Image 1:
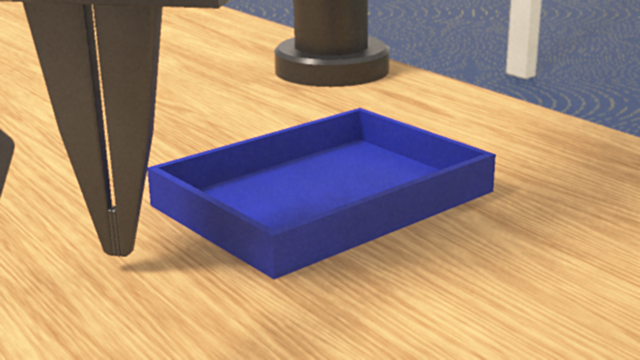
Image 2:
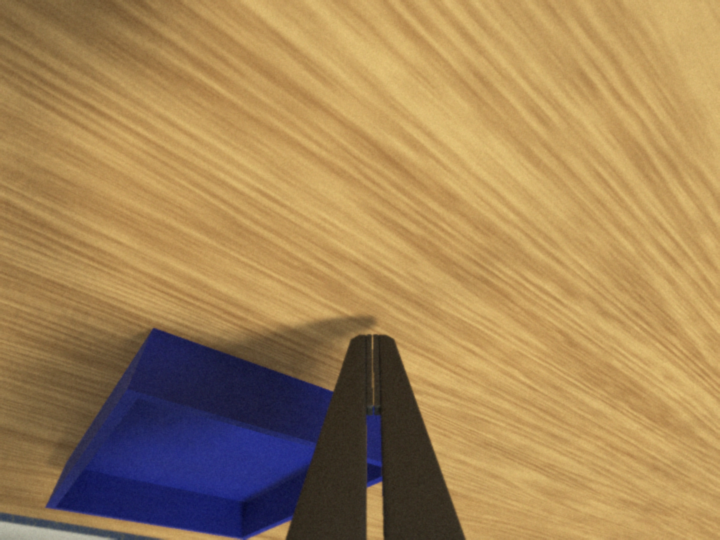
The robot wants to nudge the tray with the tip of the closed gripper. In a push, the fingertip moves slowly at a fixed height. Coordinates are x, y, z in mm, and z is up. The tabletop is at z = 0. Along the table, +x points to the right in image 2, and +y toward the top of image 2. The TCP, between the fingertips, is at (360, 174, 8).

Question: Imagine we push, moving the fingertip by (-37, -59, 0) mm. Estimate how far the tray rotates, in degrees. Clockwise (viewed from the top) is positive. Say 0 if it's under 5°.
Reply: 0
